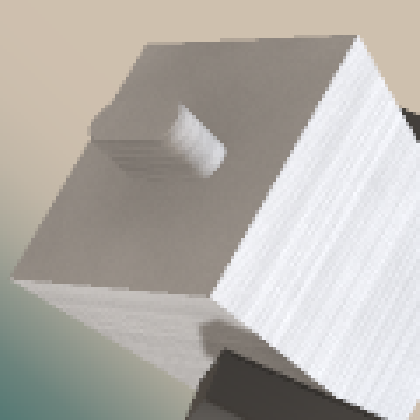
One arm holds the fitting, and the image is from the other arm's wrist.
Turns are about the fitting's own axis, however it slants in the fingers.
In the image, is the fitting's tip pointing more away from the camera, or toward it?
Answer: toward

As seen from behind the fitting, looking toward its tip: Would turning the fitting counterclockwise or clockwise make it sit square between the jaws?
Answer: clockwise

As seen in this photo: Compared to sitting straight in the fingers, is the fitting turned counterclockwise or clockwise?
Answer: clockwise

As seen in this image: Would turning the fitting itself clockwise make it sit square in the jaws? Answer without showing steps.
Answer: no
